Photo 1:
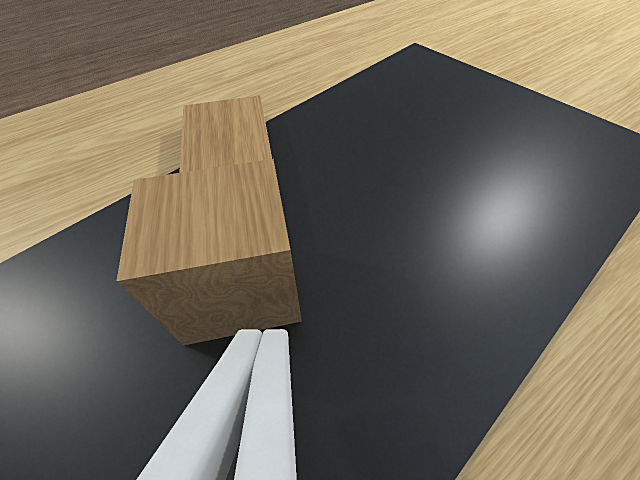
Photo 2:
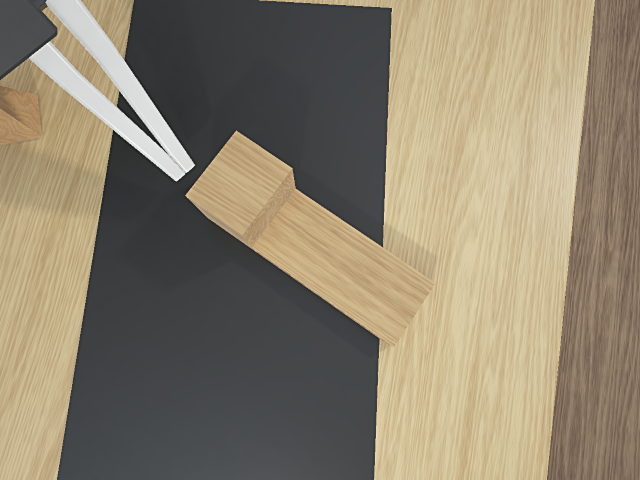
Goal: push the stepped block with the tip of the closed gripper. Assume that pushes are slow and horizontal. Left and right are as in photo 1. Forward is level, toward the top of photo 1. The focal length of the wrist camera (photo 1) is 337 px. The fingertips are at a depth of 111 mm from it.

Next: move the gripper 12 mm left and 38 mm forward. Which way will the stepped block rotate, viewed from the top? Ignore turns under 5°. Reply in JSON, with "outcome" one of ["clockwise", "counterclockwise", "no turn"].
{"outcome": "no turn"}

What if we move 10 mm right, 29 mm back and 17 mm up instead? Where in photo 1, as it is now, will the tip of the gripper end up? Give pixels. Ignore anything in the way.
(281, 450)

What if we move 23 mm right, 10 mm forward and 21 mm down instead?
(331, 341)

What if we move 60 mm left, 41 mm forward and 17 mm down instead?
(144, 271)
